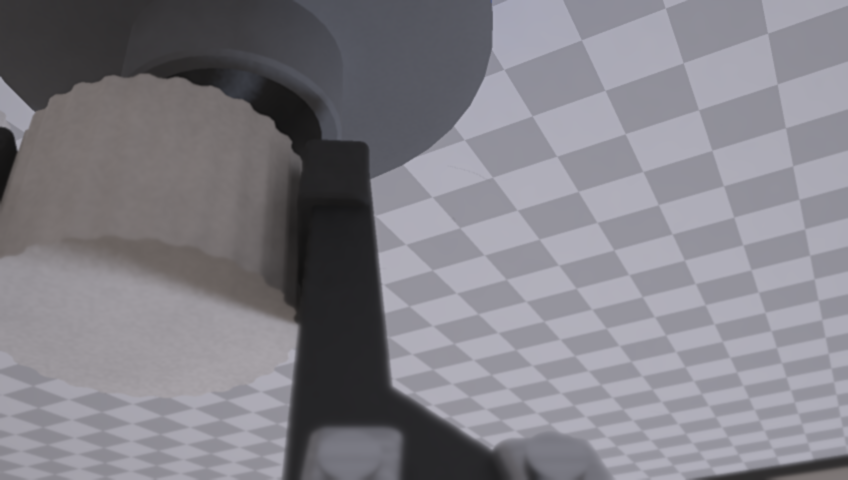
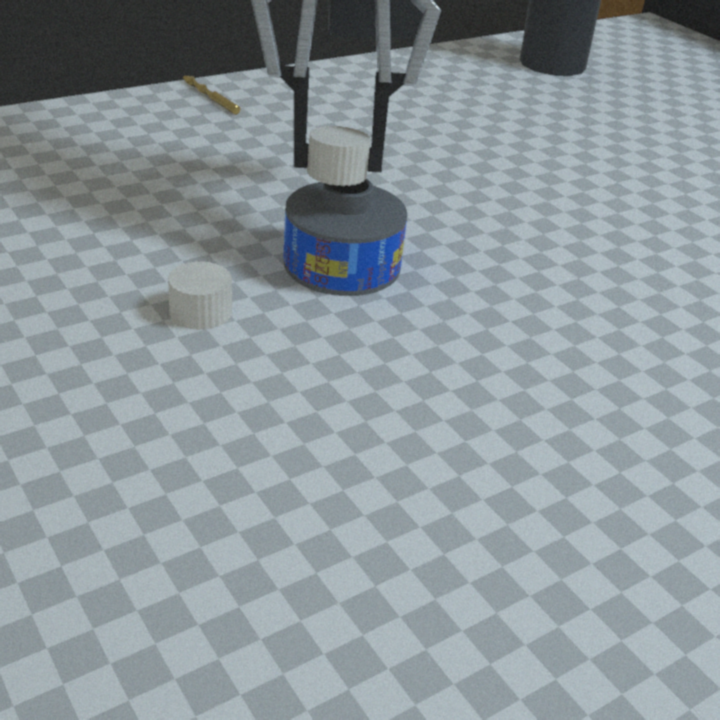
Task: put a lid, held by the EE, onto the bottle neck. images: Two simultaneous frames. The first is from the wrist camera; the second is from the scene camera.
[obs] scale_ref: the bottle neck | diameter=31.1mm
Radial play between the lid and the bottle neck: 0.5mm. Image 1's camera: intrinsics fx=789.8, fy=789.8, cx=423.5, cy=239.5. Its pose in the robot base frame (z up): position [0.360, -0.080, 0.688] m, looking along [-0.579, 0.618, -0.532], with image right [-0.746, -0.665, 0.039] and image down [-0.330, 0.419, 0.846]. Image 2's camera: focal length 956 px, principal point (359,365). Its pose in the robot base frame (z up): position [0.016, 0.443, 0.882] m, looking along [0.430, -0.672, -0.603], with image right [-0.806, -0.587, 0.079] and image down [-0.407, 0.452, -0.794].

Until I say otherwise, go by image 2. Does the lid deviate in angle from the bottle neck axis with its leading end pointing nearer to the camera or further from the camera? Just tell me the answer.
Nearer
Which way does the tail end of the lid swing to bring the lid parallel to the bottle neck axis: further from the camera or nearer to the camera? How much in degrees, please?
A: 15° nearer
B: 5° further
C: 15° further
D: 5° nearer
D
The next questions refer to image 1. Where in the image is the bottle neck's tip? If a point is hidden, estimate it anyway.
(230,132)
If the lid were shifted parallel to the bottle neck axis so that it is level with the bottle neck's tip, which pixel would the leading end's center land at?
(175,136)
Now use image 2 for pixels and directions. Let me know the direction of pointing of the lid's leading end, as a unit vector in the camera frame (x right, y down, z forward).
[-0.10, 0.84, 0.53]
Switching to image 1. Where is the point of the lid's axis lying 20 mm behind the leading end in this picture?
(148,301)
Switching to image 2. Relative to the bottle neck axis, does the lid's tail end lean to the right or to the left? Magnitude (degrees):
Right, 1°
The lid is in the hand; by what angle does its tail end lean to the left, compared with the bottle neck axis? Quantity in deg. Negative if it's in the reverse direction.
-1
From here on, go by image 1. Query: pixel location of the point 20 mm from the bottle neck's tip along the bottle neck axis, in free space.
(216,254)
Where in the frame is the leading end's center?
(169,177)
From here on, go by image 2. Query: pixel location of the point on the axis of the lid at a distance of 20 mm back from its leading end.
(339,142)
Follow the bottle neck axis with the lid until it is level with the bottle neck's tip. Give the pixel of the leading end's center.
(336,184)
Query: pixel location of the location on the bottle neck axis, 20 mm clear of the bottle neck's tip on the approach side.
(350,154)
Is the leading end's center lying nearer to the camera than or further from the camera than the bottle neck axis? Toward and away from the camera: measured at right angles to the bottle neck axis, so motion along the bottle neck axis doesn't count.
Nearer
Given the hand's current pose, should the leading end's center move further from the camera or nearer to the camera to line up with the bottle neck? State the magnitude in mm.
Further, 1.4 mm
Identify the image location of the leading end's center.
(336,173)
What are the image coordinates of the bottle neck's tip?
(348,184)
